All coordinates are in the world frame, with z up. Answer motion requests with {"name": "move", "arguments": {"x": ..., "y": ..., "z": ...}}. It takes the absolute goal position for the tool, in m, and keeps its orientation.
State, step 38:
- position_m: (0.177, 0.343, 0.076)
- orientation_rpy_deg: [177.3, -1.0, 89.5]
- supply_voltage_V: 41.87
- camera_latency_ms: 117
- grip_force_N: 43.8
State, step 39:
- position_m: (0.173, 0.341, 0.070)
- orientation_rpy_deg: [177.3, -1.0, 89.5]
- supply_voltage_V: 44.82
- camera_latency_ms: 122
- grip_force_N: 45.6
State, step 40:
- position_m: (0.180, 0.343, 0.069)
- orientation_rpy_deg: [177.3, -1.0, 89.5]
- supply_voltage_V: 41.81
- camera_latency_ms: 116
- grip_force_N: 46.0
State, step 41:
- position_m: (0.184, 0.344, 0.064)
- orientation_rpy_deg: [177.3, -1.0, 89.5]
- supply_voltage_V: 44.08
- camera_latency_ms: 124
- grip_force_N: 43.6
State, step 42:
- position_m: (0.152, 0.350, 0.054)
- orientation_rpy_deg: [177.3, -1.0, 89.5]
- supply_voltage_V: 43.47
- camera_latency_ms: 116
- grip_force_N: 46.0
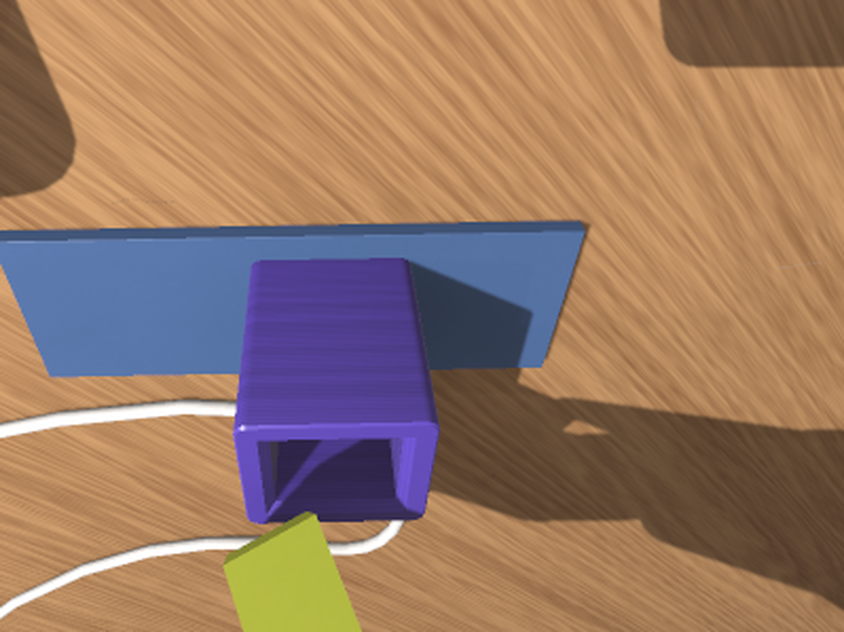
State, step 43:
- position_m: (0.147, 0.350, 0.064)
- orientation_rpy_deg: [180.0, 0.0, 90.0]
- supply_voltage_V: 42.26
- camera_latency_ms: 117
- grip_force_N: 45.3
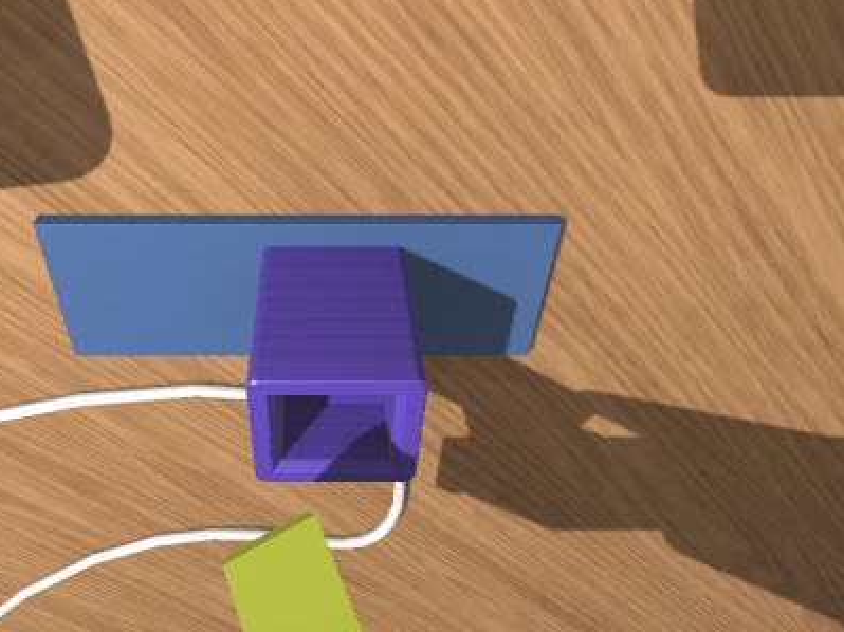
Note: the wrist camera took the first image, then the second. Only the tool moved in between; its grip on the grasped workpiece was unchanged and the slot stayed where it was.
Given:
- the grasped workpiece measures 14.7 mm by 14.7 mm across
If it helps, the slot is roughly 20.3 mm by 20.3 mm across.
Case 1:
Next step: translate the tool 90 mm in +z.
{"name": "move", "arguments": {"x": 0.147, "y": 0.350, "z": 0.154}}
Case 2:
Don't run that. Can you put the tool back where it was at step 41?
{"name": "move", "arguments": {"x": 0.184, "y": 0.344, "z": 0.064}}
